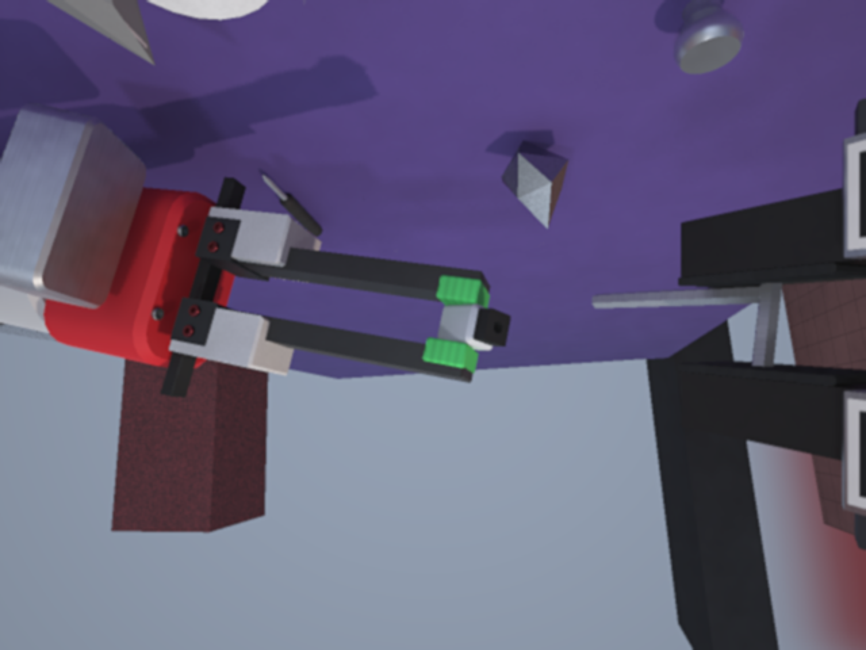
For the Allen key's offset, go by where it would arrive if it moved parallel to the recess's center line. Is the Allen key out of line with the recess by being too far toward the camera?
Yes

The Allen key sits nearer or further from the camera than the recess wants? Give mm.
Nearer, 7.0 mm.

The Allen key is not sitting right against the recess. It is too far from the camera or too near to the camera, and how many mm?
Too near to the camera, by 7.0 mm.

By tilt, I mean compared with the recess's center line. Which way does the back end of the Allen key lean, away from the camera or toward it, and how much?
Toward the camera, 5.2 degrees.

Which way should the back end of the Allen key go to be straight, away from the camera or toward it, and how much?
Away from the camera, 5.2 degrees.

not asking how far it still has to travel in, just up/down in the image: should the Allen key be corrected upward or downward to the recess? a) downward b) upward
a
